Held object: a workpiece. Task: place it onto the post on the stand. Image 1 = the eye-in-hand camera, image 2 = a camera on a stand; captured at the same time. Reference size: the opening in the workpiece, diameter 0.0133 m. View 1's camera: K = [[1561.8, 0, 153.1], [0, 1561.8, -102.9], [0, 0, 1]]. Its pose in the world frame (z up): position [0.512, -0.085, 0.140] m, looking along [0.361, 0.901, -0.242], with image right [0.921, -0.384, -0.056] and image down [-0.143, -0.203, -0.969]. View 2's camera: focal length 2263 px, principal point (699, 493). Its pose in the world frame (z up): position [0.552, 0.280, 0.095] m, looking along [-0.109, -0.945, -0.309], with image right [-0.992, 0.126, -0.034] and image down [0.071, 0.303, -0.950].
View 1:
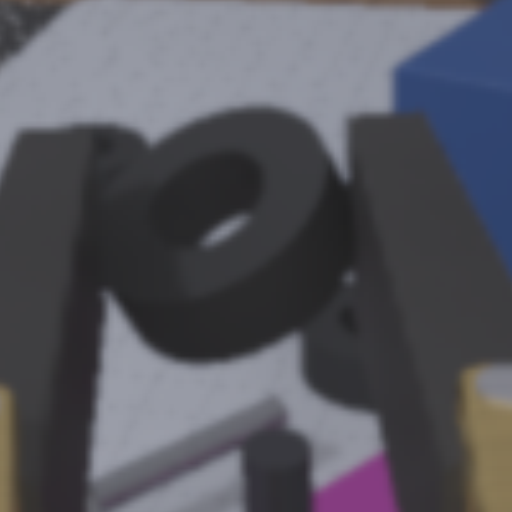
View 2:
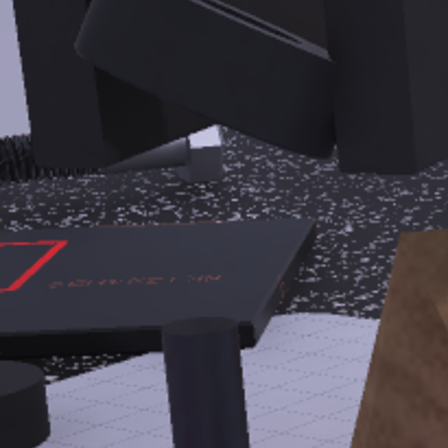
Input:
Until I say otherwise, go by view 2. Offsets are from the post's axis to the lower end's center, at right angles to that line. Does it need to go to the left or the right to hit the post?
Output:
left
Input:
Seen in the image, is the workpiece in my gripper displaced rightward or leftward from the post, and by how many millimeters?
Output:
Rightward, 2.6 mm
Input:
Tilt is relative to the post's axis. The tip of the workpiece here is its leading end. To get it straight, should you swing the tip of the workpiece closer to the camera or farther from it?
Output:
farther
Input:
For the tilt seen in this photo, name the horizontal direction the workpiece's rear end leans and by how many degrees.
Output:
Right, 27°
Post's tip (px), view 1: (276, 447)
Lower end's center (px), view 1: (243, 261)
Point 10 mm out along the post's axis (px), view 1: (273, 364)
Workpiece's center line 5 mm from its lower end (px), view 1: (223, 228)
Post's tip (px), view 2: (199, 325)
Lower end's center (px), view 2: (203, 105)
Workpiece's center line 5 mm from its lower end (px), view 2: (222, 58)
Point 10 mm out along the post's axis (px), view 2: (189, 229)
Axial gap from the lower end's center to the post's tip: 22.4 mm
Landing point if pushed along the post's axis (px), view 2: (225, 325)
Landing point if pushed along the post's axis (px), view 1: (252, 451)
